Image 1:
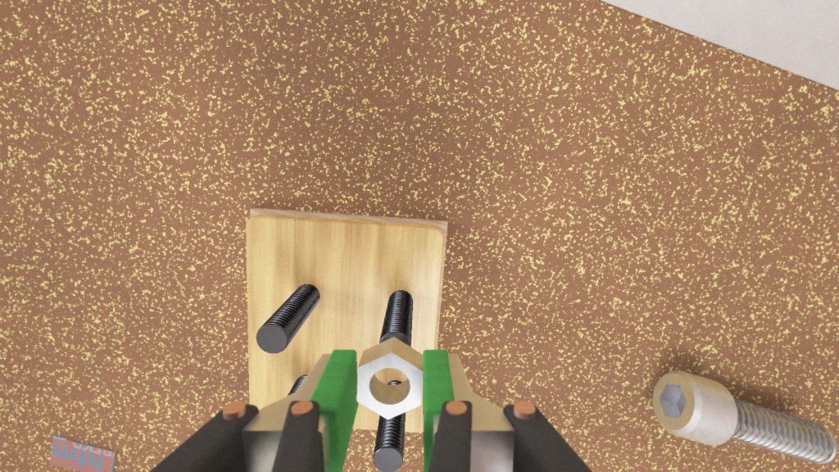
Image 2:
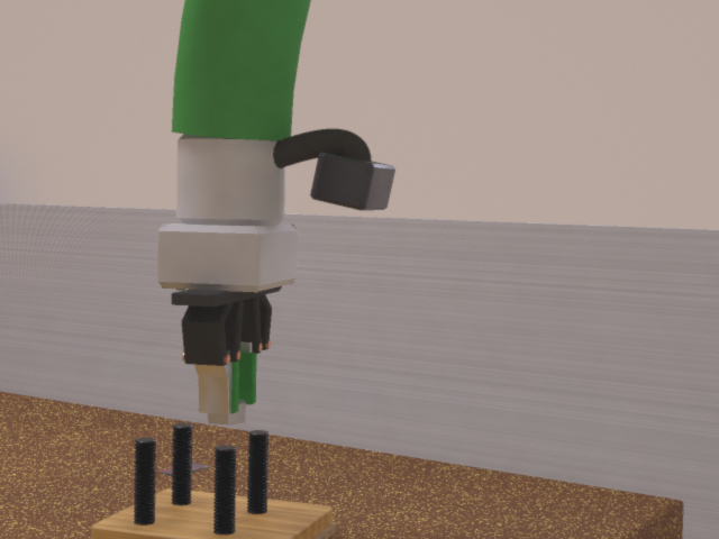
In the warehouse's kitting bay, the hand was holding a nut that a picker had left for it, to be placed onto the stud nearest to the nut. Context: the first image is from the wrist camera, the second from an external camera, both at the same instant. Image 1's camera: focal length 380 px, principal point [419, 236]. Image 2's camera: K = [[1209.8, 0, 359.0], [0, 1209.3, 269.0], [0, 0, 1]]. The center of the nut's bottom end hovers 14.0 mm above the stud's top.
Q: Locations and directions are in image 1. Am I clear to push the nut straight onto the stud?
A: Yes. It's lined up and straight, so slide it straight on.
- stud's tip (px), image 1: [394, 347]
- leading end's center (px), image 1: [392, 368]
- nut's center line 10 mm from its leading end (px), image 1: [389, 386]
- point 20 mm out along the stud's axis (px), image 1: [390, 378]
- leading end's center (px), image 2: [226, 420]
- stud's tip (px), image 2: [225, 447]
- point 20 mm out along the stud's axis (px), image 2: [226, 409]
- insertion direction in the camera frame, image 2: [-0.02, 1.00, 0.06]
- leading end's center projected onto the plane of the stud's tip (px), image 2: [225, 447]
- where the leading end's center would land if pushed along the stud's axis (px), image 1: [394, 347]
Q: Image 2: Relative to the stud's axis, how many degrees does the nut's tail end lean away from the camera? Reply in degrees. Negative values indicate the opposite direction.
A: 0
